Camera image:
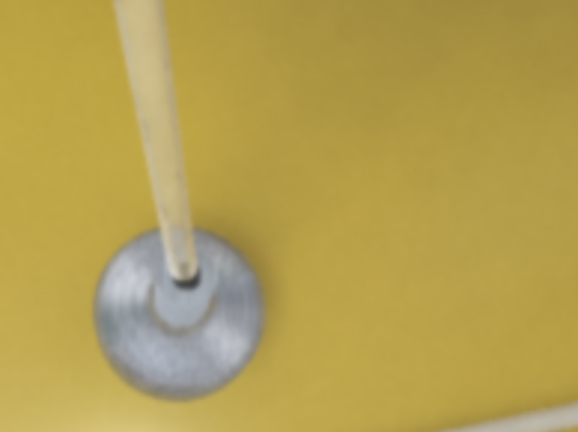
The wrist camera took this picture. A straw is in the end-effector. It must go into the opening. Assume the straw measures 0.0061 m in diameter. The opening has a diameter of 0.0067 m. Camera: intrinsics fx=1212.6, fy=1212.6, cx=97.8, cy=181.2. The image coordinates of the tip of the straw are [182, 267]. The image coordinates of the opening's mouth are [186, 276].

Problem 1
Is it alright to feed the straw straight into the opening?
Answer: No. Tilt the straw's tail end 5.0° right and 4.8° down in the image, pivoting on its lower end. Shift the straw 1 mm right. Then push it straight in.

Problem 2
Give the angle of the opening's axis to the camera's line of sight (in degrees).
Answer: 11.3

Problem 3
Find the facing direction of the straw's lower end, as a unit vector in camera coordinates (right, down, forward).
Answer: [0.11, 0.34, 0.93]

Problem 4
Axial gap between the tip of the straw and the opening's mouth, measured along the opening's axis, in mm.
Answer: Hard to tell when looking along the axis: probably 0 to 18 mm. A side view would settle it.

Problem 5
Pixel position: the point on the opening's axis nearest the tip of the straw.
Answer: [189, 266]

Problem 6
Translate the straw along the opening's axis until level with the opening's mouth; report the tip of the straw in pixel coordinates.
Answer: [180, 276]
